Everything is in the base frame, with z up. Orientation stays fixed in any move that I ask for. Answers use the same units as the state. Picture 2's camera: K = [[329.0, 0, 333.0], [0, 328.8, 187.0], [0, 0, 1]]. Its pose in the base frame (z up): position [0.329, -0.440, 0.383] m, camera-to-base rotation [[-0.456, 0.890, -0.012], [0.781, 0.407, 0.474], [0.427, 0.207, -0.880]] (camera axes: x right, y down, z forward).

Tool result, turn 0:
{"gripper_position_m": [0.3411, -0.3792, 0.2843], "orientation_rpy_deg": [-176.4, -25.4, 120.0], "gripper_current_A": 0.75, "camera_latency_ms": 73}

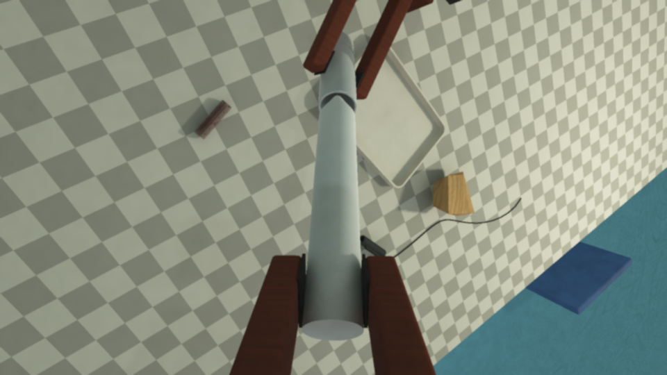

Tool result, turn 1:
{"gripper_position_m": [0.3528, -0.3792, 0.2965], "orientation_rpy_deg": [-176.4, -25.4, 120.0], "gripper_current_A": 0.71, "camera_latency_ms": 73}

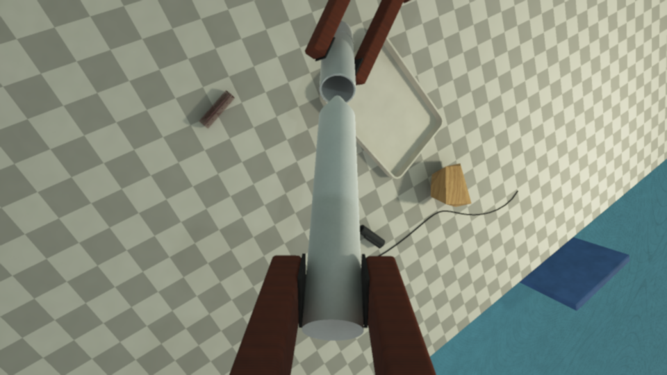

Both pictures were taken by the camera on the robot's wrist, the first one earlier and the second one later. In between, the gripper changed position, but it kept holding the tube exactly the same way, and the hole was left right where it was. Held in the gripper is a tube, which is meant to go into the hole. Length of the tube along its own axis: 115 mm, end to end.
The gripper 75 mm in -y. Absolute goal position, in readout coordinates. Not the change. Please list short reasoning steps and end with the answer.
Now at [0.3528, -0.3792, 0.2965]
Move by [0.0000, -0.0750, 0.0000]
x: 0.3528 + 0.0000 = 0.3528
y: -0.3792 - 0.0750 = -0.4542
z: 0.2965 + 0.0000 = 0.2965
=> [0.3528, -0.4542, 0.2965]

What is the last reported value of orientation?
[-176.4, -25.4, 120.0]

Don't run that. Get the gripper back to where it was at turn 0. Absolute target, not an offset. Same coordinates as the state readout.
[0.3411, -0.3792, 0.2843]
